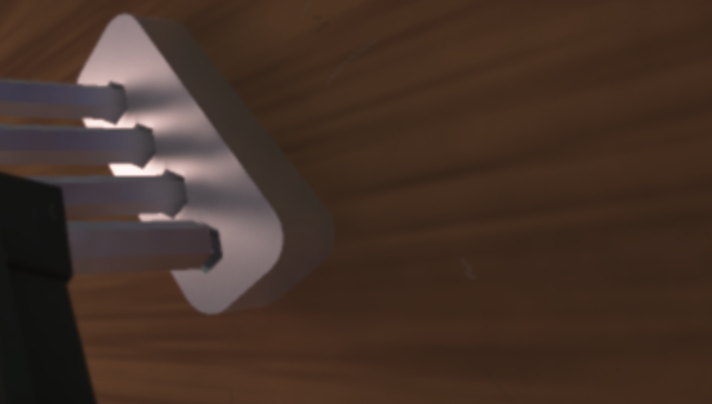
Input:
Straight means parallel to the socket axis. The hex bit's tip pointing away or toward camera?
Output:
toward
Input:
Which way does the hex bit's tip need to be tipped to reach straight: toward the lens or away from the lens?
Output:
Away from the lens, by 8.1°.
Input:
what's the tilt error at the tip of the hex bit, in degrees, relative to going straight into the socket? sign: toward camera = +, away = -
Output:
+8.1°
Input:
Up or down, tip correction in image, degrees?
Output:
Up 2.8°
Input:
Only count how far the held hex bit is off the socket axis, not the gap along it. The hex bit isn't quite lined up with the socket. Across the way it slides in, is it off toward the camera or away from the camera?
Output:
toward
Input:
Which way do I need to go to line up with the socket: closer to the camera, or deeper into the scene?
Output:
Deeper into the scene.
